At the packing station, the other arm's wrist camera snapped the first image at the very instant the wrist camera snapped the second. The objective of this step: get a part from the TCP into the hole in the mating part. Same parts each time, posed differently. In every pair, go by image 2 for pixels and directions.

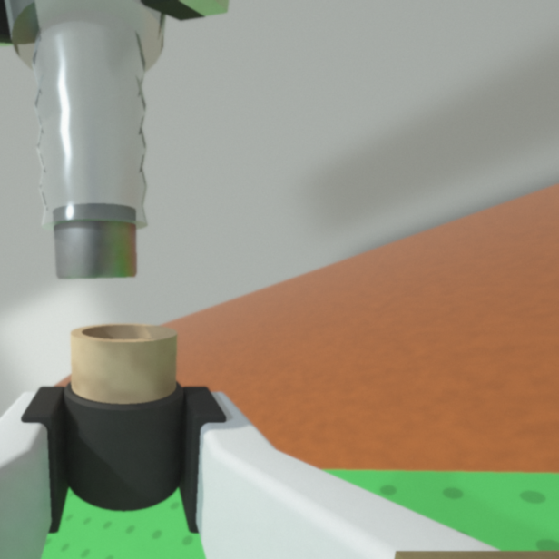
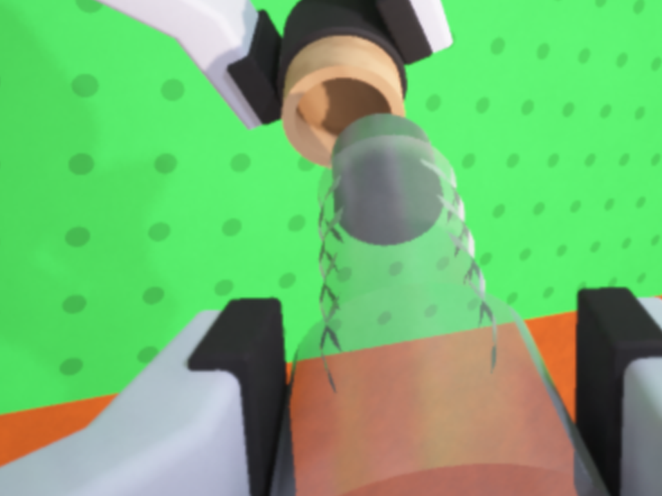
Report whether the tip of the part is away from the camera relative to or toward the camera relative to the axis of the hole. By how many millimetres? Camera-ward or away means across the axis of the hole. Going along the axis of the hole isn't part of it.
0.1 mm away

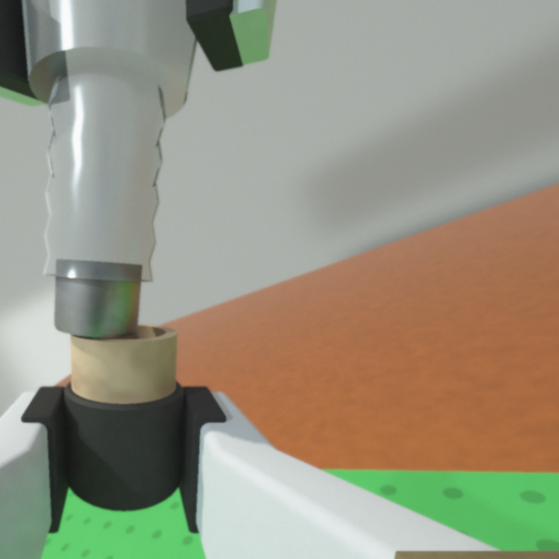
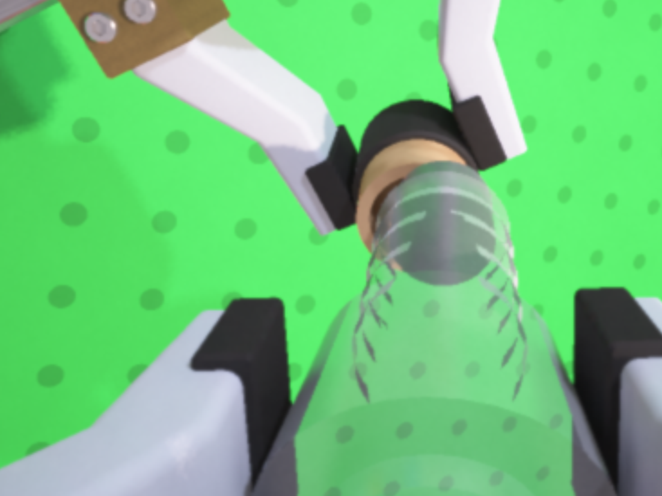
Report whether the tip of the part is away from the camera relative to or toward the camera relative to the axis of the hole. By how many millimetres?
3.5 mm toward

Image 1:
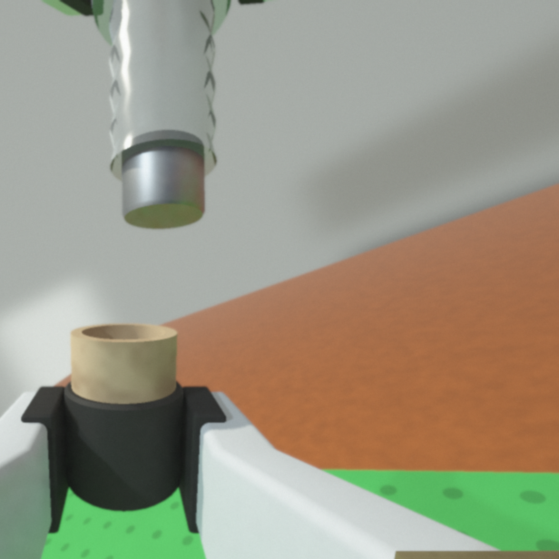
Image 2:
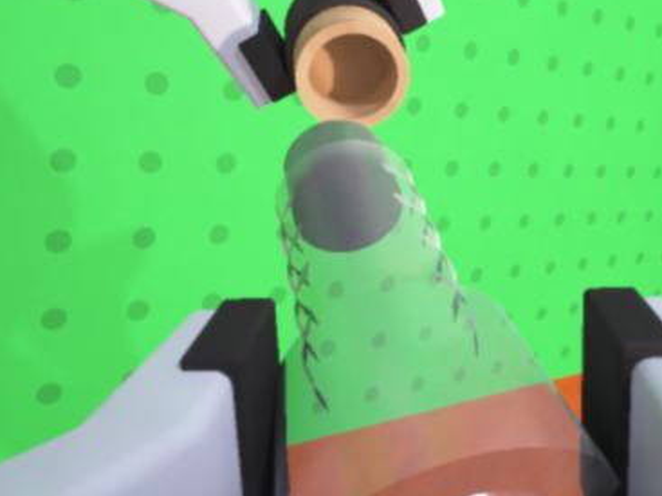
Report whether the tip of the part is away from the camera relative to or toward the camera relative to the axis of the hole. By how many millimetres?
4.7 mm away
